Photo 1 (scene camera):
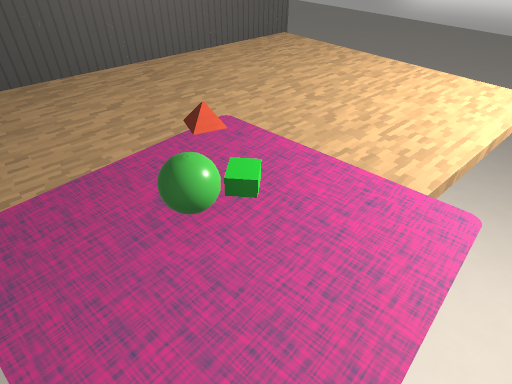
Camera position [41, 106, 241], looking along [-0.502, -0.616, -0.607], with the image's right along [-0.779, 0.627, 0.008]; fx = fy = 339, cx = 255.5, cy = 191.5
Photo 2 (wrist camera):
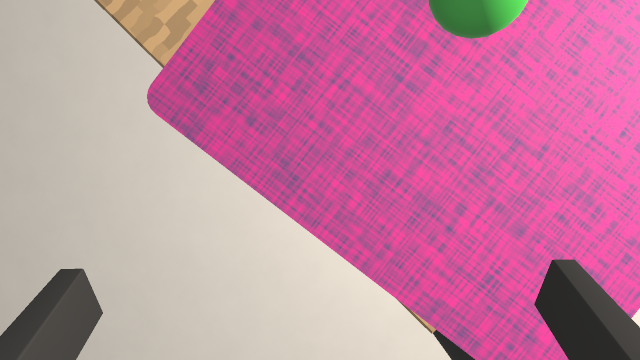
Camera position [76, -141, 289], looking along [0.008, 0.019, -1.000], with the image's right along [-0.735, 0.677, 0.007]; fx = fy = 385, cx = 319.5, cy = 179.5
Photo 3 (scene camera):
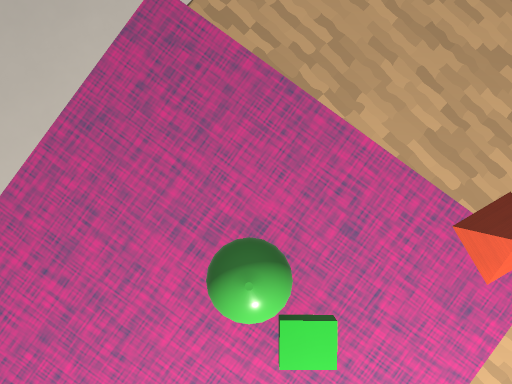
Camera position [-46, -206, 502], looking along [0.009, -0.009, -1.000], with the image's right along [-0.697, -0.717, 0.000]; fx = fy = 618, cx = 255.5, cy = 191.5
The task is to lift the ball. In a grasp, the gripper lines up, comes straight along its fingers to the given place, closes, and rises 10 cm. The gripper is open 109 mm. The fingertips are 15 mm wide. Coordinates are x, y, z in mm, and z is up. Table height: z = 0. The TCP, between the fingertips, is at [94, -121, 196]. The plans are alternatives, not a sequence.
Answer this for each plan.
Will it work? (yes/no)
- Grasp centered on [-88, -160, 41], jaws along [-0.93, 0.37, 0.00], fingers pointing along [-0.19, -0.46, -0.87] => yes
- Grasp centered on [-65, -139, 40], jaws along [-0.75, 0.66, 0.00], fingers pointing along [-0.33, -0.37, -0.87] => no
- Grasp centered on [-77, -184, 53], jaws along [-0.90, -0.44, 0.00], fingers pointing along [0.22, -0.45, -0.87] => no
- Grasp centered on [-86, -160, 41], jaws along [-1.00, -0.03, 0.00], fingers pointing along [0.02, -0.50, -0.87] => yes
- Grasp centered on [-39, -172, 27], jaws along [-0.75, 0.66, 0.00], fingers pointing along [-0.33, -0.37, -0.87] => no
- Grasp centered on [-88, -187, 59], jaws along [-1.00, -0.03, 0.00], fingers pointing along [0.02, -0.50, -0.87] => no
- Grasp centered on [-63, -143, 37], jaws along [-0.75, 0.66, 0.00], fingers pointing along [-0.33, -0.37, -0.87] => no
